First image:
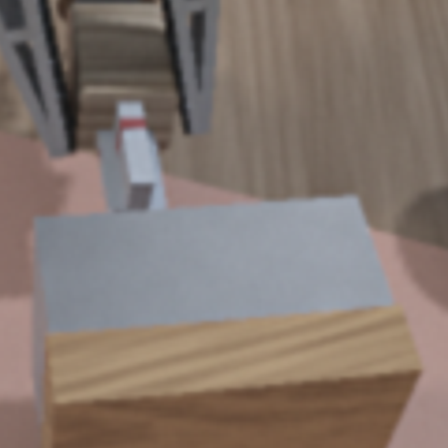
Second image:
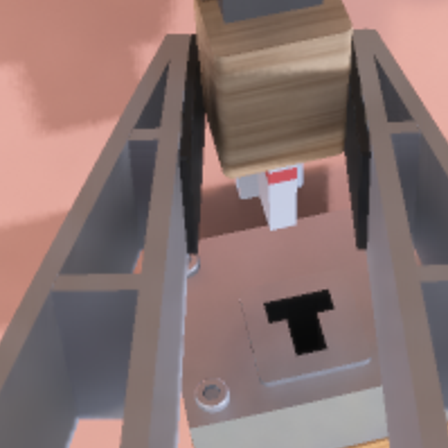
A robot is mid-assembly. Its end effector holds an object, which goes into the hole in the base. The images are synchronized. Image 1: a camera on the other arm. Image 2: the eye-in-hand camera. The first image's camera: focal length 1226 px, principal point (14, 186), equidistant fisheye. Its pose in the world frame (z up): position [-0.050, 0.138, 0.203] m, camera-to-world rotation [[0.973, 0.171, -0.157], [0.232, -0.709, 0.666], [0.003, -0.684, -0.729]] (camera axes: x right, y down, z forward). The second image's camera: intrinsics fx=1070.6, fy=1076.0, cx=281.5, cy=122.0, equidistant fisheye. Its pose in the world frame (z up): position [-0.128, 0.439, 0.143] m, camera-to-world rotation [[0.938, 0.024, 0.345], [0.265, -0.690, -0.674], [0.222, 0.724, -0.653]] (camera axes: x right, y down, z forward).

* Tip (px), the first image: (139, 202)
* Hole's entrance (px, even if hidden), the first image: (177, 261)
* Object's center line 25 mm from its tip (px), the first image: (124, 110)
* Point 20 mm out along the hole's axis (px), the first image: (158, 179)
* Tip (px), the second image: (274, 202)
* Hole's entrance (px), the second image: (303, 323)
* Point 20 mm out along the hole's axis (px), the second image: (300, 265)
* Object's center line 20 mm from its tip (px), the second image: (273, 132)
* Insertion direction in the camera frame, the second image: [0.04, 0.66, 0.75]
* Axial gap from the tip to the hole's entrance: 24.6 mm
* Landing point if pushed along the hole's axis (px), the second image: (281, 278)
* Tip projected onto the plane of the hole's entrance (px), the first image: (160, 301)
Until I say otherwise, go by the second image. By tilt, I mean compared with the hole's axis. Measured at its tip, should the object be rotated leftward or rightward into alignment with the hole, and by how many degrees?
Rightward, 2°
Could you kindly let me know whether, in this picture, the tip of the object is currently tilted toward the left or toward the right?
The tip is tilted toward the left.
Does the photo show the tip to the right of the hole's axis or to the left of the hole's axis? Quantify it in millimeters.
3.8 mm left
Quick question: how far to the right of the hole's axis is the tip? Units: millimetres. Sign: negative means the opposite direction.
-3.8
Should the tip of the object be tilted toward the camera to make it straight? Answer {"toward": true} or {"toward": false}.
{"toward": true}
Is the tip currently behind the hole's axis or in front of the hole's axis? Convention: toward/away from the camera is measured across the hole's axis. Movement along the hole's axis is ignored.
Behind
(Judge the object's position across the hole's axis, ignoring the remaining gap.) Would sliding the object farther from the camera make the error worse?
Yes
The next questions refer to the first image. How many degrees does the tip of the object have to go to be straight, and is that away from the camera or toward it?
2°, toward the camera
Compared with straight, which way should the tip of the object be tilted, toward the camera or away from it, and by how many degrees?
Toward the camera, 2°
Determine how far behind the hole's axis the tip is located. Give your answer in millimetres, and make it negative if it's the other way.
10.5
